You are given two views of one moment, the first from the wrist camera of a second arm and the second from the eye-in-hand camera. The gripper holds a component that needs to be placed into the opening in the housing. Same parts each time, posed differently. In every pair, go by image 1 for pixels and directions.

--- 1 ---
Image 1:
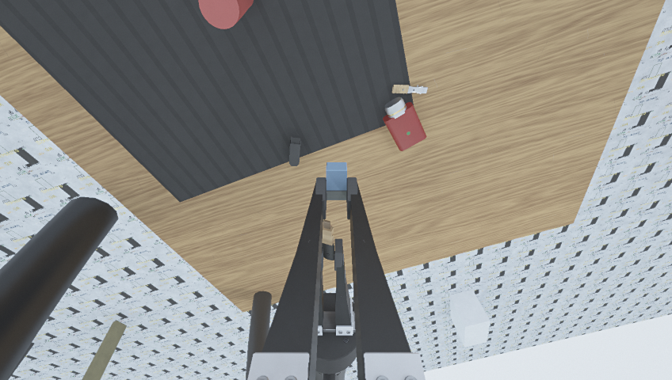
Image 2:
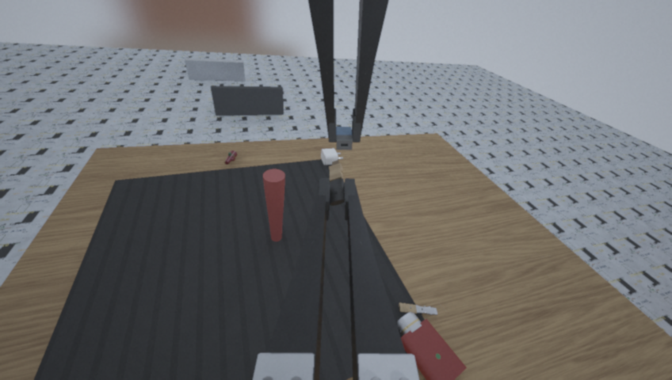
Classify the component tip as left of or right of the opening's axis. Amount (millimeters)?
7.0 mm left

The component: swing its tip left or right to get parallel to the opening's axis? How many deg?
1.3° right

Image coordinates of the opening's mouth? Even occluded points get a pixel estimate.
(336,196)

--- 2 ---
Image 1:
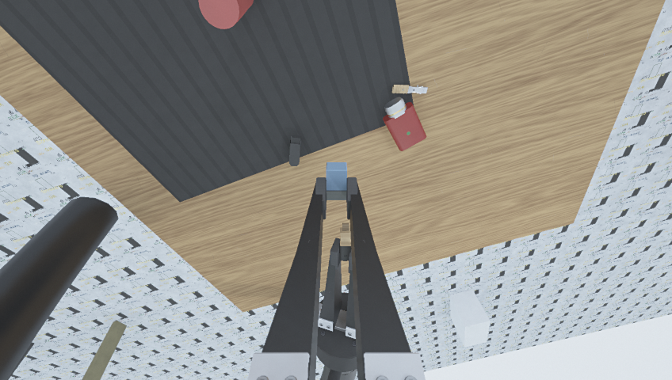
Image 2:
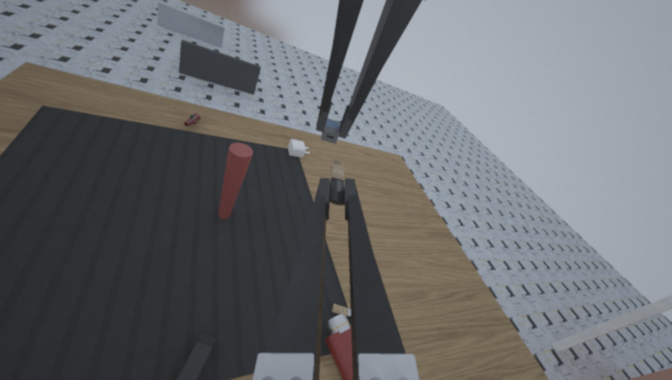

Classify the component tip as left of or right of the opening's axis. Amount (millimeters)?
6.8 mm right

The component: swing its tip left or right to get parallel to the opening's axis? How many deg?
0.6° right

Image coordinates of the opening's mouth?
(336,196)
